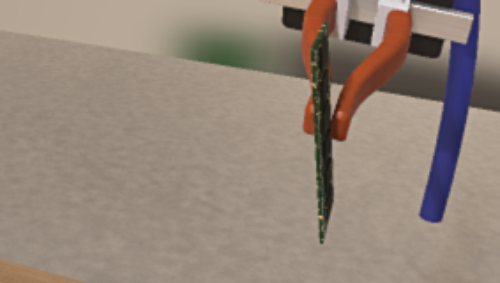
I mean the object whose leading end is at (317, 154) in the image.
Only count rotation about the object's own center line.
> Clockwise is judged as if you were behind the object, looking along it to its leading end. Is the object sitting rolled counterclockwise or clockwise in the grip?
clockwise
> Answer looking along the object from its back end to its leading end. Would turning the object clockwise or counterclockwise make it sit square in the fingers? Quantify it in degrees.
11 degrees counterclockwise
